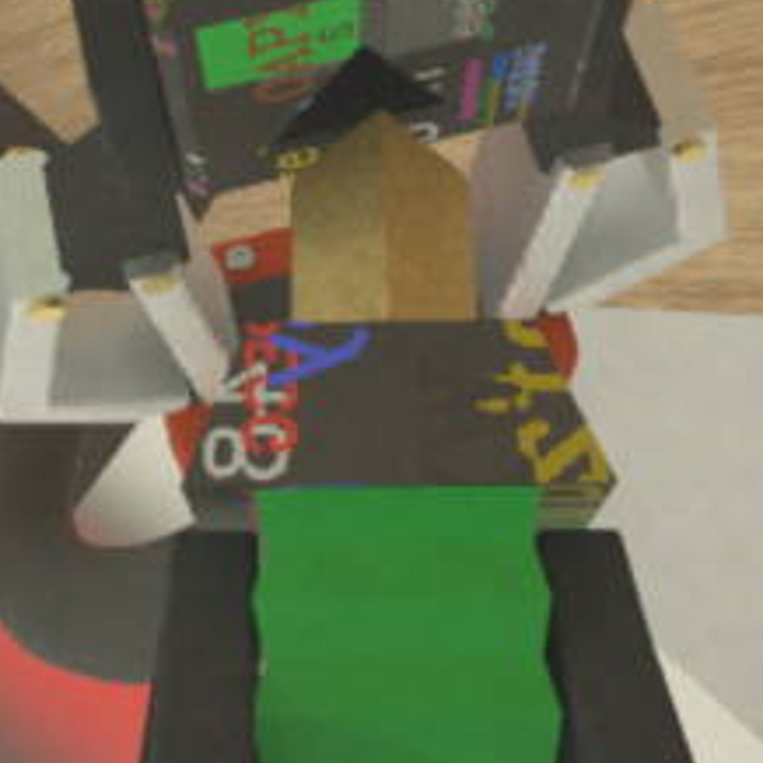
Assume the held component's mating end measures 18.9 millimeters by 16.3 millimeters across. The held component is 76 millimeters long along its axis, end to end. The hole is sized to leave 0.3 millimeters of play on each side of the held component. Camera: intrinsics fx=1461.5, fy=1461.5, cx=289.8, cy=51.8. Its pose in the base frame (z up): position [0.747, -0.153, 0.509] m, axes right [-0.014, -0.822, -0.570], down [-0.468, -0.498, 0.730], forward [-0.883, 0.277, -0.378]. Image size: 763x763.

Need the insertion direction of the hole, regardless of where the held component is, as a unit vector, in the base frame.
[-0.04, 0.75, -0.66]
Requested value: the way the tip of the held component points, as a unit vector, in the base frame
[-0.02, 0.57, -0.82]
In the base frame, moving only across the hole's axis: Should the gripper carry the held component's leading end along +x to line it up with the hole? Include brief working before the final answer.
Move right ≈ -0.3 mm, along [0.16, -0.65, -0.75]
Move farther from the camera ≈ -1.7 mm, along [-0.99, -0.13, -0.09]
x: -0.3 × 0.16 + -1.7 × -0.99 = 1.6 mm
Answer: yes
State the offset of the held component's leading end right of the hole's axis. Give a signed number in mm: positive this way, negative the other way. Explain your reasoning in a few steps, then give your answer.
Tip at (379, 153), hole at (362, 106)
Gap along the axis ≈ 4.9 mm
Pushed straight in, it lands at (366, 113)
Its miss has a component of 2.4 px right
Scale that way ≈ 9.53 px/mm
Offset = 2.4 / 9.53 = 0.3 mm
Answer: 0.3
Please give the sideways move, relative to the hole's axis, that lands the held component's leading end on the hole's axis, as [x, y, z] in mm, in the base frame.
[1.6, 0.4, 0.3]
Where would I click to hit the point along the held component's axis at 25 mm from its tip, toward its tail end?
(388, 390)
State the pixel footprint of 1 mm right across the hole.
9.6
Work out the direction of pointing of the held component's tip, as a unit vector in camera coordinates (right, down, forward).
[0.00, -0.87, 0.49]
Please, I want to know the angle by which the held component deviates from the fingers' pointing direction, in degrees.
35
